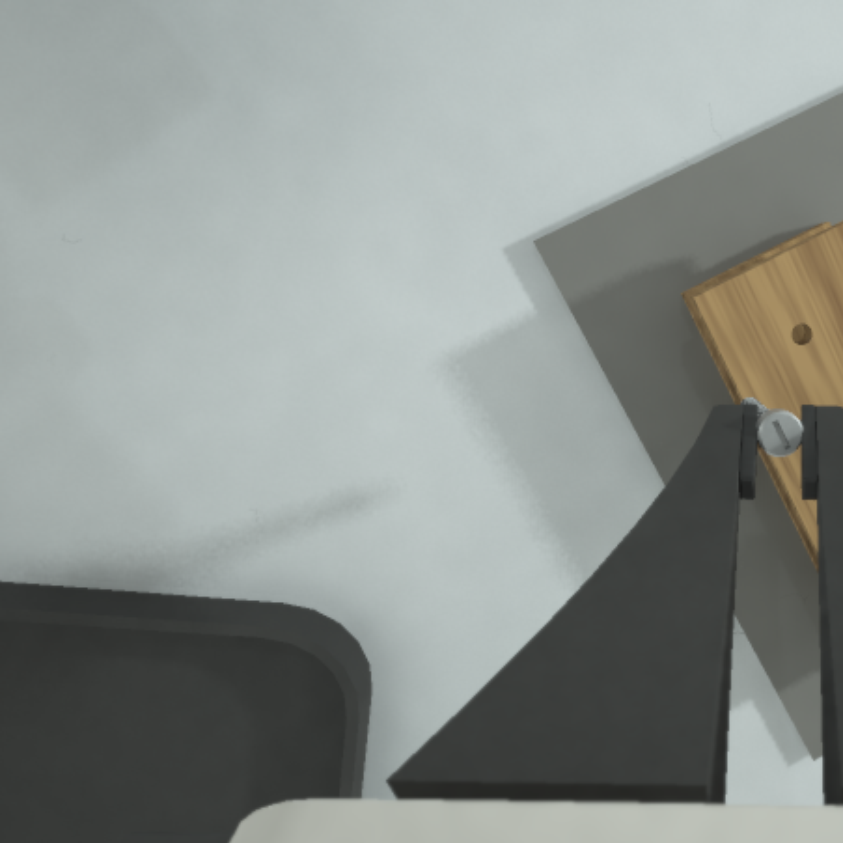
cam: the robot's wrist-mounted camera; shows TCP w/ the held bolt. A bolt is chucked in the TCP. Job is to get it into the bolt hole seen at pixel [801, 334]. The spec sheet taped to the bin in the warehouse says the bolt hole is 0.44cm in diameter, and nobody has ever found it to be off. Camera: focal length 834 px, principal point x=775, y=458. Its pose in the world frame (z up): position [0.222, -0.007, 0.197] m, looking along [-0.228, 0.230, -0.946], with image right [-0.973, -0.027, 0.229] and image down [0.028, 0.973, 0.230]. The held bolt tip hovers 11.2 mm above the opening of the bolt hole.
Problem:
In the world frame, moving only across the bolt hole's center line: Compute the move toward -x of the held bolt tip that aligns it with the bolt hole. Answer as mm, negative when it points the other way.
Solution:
13
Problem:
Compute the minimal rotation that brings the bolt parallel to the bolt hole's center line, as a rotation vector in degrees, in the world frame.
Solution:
[0, 0, 0]
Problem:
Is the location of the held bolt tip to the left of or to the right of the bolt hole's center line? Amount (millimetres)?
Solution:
13 mm left
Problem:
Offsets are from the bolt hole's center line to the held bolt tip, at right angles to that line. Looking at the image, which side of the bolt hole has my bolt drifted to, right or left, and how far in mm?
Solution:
Left, 13 mm
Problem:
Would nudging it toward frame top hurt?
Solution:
No
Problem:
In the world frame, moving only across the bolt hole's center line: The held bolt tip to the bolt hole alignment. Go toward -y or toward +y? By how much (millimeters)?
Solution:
13 mm -y
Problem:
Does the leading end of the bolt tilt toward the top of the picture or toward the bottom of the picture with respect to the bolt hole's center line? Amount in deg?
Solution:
0 degrees
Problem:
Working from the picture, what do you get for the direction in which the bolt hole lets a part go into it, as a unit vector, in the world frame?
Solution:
[0.00, 0.00, -1.00]
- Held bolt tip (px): x=749, y=407
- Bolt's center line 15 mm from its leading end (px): x=766, y=421
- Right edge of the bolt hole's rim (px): x=812, y=334
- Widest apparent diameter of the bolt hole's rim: 22 px
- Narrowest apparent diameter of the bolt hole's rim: 21 px
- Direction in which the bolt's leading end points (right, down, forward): [-0.23, -0.23, 0.95]
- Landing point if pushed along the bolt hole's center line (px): x=738, y=397
